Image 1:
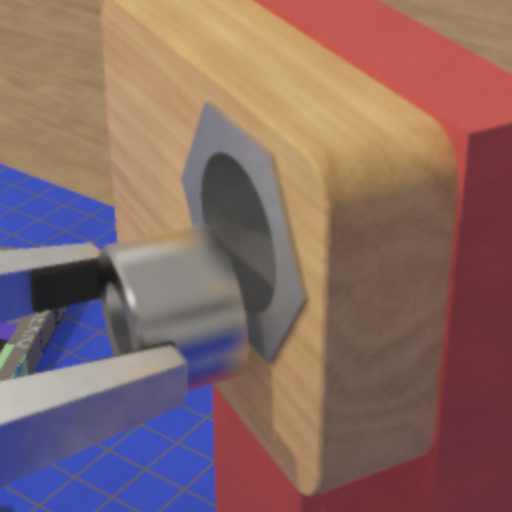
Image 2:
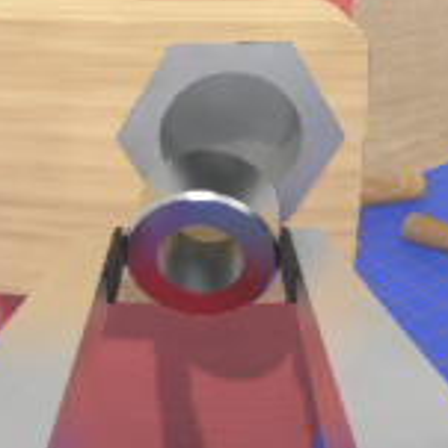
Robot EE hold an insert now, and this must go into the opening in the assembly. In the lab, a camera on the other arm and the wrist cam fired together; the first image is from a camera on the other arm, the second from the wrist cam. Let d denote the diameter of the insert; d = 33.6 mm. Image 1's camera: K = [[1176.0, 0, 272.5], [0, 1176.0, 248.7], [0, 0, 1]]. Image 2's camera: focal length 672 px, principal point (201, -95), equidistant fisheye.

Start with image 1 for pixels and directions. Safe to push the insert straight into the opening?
No. Tilt the insert's back end 5 deg toward the camera, pivoting on its leading end. Shift the insert 12.3 mm up in the image and 14.9 mm toward the camera. Then slide it straight in.
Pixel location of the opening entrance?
(236, 234)
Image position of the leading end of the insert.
(219, 300)
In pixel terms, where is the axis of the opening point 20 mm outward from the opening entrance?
(145, 258)
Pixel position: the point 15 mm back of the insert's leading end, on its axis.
(152, 317)
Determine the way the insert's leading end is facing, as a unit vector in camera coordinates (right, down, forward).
[0.92, -0.22, 0.32]
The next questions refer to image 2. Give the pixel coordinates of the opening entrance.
(231, 139)
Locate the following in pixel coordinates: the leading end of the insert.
(208, 211)
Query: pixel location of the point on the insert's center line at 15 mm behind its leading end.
(203, 243)
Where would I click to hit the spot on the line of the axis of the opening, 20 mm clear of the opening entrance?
(235, 174)
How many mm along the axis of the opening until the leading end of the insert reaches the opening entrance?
1.8 mm
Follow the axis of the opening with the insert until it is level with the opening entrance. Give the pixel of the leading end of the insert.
(208, 207)
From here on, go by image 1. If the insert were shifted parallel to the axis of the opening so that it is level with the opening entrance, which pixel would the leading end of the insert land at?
(226, 298)
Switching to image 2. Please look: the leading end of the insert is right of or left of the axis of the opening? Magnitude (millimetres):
6.3 mm left
